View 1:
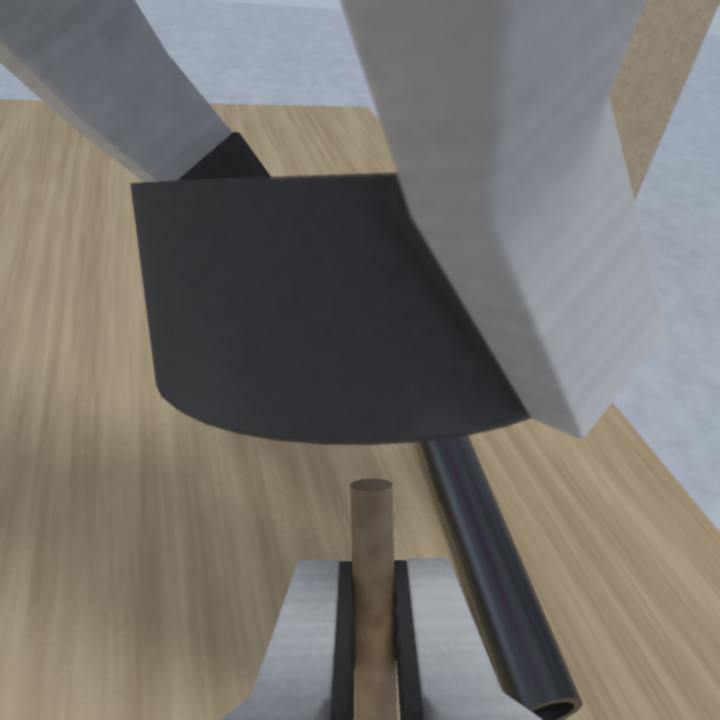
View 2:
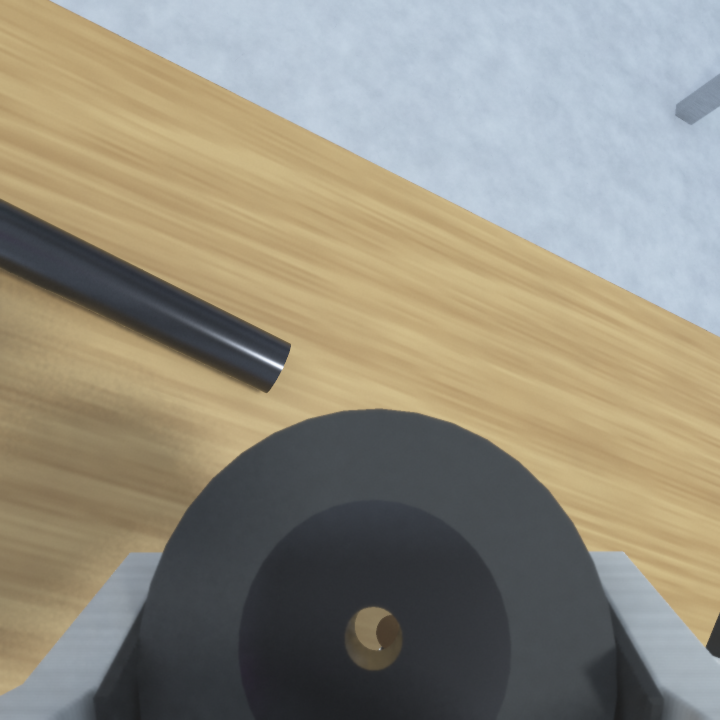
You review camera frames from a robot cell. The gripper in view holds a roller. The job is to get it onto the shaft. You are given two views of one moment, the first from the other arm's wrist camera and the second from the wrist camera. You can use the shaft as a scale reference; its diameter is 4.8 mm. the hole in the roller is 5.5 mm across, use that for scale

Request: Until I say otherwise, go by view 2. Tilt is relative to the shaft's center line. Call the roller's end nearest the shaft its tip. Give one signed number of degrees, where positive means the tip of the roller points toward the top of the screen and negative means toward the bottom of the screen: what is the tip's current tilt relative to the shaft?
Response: 6
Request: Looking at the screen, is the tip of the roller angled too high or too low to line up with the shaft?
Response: Too high
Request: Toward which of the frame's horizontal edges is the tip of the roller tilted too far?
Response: Toward the top edge
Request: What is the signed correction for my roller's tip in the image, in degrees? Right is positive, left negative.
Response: 8°
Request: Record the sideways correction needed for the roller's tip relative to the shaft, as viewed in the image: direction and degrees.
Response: Right, 8°
